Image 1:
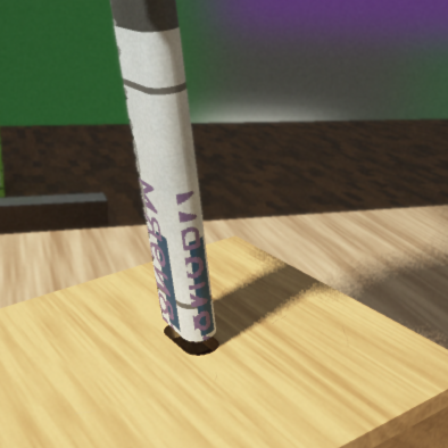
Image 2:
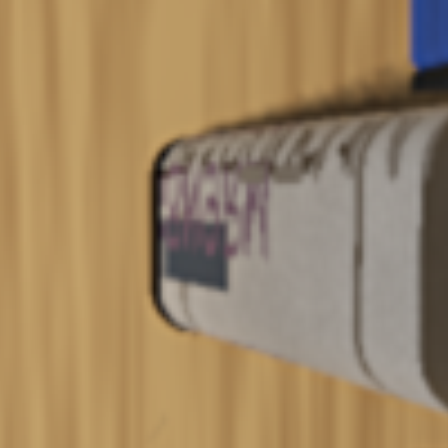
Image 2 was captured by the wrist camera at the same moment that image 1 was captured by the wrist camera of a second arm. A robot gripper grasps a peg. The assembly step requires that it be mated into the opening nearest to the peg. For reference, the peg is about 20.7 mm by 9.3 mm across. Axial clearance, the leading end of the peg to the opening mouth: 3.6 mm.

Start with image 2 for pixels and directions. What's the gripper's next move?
Swing the peg's tail end 2° up in the image and 2° away from the camera, pivoting on its tip. Then push it straight in.

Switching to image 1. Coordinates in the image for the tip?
(188, 325)

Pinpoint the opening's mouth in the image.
(190, 337)

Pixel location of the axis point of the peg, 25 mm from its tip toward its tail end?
(177, 243)

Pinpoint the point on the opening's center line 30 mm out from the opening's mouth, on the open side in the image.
(178, 235)

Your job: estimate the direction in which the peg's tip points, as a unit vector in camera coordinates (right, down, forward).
[0.07, 0.89, 0.46]

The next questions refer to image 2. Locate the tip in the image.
(202, 232)

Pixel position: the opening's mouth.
(194, 233)

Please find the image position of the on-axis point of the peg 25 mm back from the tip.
(266, 238)

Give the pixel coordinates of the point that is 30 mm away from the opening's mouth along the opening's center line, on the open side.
(283, 228)

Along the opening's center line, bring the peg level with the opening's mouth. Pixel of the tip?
(193, 233)

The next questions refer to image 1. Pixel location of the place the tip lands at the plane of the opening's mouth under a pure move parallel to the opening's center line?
(190, 337)

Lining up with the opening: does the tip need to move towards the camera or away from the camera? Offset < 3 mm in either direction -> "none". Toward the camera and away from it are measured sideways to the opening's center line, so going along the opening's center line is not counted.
none
